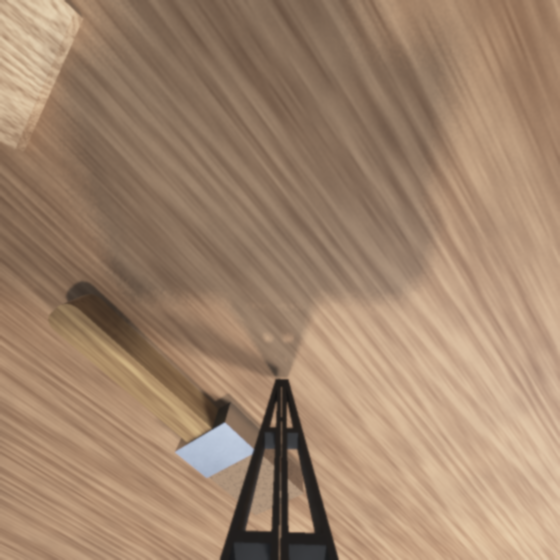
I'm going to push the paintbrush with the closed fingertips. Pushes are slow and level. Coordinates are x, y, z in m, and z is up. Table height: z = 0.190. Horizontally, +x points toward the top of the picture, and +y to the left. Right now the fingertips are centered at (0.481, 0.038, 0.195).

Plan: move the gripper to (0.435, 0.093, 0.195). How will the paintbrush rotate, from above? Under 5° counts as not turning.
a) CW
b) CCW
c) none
a

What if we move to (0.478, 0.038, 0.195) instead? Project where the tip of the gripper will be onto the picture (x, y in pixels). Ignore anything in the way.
(281, 387)

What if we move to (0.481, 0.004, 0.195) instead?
(346, 384)

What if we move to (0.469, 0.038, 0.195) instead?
(281, 401)

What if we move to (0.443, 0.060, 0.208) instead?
(238, 459)

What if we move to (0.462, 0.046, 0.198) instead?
(266, 416)
